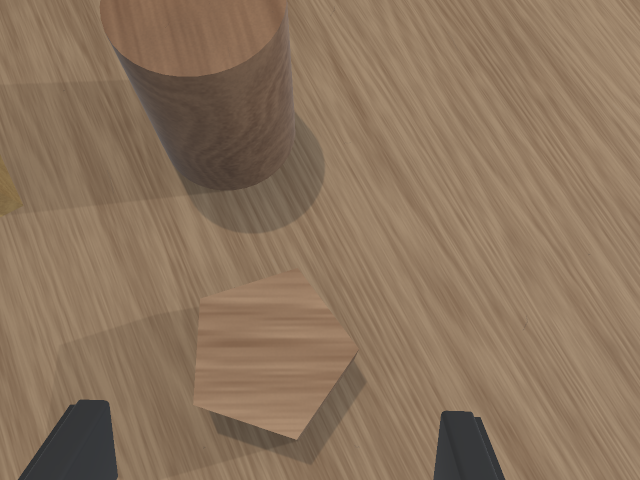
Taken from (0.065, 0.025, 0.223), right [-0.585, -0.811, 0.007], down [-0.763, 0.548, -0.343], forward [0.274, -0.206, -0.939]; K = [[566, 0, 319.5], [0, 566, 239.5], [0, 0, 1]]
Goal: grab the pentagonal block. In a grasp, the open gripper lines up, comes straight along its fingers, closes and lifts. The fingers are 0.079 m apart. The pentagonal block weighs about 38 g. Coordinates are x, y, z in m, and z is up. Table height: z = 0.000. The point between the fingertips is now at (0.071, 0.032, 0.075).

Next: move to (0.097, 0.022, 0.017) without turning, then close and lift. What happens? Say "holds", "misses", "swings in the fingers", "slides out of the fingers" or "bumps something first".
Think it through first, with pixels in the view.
Open fingertips: (158, 359) and (379, 366)
Their height above the table: 0.017 m
Way in: clear.
The fingers overlap it by 0.023 m from their tips.
Width at the pads: 0.055 m
Once gripped, the pads press on it head-on.
Weight: about 38 g
Center of mass: (272, 355)
The pads can hold that.
Answer: holds
